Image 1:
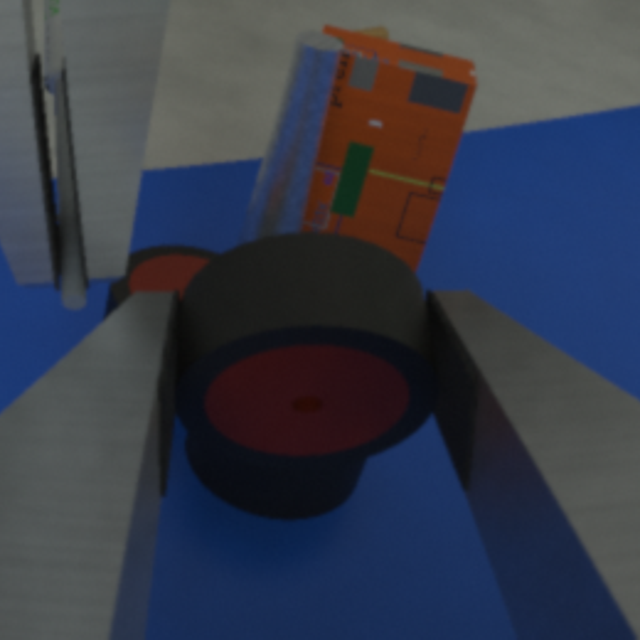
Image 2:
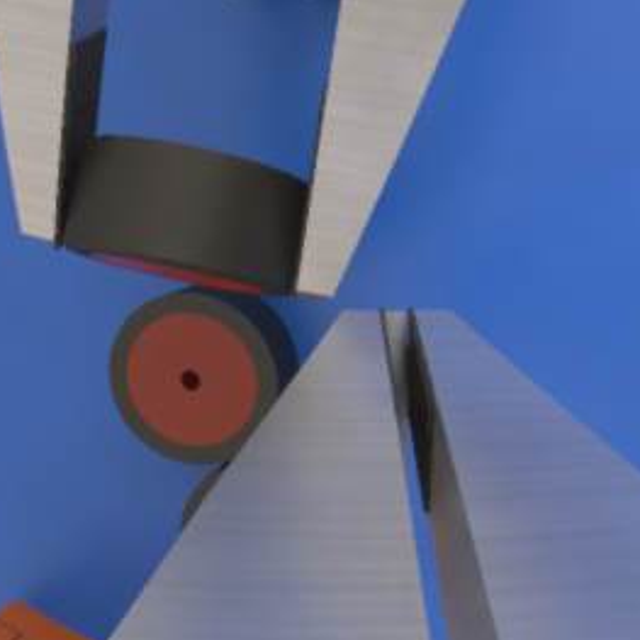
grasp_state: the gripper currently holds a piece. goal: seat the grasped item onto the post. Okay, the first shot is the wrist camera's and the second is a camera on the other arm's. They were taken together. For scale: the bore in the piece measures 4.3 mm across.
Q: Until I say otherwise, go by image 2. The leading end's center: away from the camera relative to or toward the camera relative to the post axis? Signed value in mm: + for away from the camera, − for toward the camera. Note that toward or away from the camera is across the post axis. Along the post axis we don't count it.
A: 2
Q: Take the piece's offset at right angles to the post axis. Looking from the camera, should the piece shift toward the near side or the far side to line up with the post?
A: Near side
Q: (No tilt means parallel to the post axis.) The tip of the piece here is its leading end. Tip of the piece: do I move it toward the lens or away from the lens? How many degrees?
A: Toward the lens, 3°
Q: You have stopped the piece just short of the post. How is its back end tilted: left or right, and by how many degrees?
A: Right, 9°
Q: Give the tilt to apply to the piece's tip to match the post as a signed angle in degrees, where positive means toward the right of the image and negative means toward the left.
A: +9°
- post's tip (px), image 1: (74, 302)
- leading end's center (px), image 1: (302, 310)
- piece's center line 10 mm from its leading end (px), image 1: (305, 363)
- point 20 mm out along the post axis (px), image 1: (82, 414)
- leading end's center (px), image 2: (176, 274)
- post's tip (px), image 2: (394, 312)
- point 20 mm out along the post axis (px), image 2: (393, 185)
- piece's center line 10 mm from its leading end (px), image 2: (189, 212)
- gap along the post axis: 5 mm
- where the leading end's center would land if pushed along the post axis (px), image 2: (175, 308)
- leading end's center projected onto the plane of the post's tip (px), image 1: (295, 283)
